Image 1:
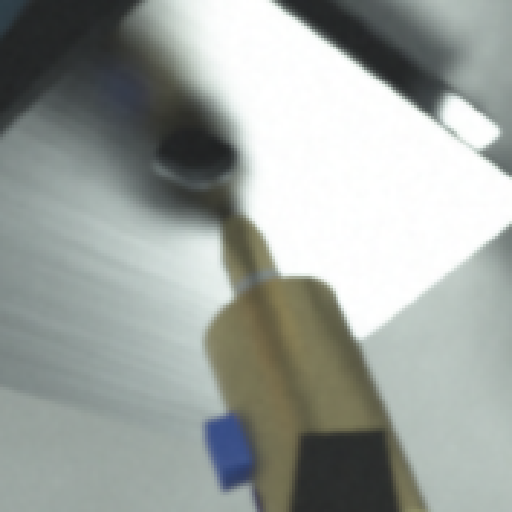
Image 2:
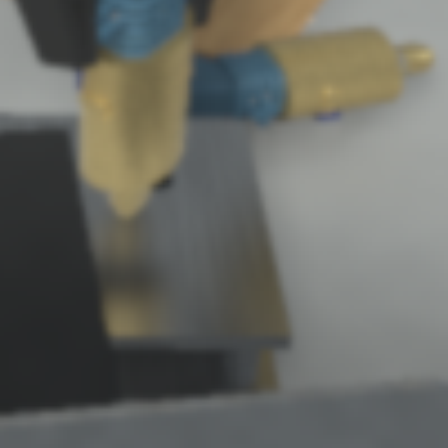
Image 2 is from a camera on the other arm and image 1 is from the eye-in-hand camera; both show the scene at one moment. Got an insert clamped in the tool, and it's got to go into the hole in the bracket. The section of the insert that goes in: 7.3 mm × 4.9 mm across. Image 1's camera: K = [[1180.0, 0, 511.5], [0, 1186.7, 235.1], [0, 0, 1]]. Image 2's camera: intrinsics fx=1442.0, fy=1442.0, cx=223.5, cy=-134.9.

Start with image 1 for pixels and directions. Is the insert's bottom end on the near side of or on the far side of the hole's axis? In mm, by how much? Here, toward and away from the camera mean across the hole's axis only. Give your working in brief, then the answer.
Image 1: leading end at (235, 227), hole at (197, 159)
Image 2: leading end at (130, 205), hole at (154, 173)
Let g be the gap along the axis, d the offset away from image 1's camera, and s the offset to the right in image 1
s ≈ 1.5 mm
In image 1 it looks 7.8 mm out along the axis: 0.71 g + 0.7 d - 0.01 s = 7.8
In image 2 it looks -5.4 mm out along the axis: 0.81 g - 0.52 d - 0.25 s = -5.4
Solving: g = 0.6 mm, d = 10.6 mm
Final answer: far side, 10.6 mm
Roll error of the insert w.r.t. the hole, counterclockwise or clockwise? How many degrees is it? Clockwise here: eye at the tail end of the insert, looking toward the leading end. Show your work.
Across its leading end, its midline runs from (219, 231) to (250, 223)
Matched to the hole, that would run from (224, 236) to (246, 218)
So it's rolled about 42° clockwise
Final answer: clockwise, 42 deg
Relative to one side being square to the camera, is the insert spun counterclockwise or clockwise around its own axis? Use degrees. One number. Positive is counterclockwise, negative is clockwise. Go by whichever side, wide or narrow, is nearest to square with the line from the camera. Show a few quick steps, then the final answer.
Across its leading end, its midline runs from (219, 231) to (250, 223)
Square to the camera, that would run from (220, 233) to (250, 222)
So it's rolled about 11° clockwise
Final answer: -11
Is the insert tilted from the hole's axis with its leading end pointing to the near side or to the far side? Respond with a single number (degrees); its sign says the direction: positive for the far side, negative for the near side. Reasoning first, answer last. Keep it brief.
If it were straight, the insert would be seen about 49° from end-on
It's seen about 59° from end-on
Its tail end leans 59 - 49 = 10° to the far side, so its leading end points to the near side
Final answer: -10
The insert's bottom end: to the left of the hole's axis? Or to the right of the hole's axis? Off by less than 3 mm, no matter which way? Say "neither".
neither
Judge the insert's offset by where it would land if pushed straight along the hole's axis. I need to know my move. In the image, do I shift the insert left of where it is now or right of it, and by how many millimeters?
Left of it, 1.5 mm
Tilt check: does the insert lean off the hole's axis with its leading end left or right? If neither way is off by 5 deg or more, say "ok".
ok
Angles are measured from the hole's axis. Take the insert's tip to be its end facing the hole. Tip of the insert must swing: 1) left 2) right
2
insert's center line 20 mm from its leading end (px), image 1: (300, 396)
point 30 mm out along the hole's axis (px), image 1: (277, 413)
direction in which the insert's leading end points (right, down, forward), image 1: [-0.41, -0.81, 0.43]
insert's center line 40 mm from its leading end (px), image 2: (139, 8)
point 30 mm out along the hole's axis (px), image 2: (172, 13)
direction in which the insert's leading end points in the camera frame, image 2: [-0.07, 0.83, 0.55]
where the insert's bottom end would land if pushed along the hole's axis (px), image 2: (129, 208)
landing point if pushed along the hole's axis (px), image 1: (234, 223)
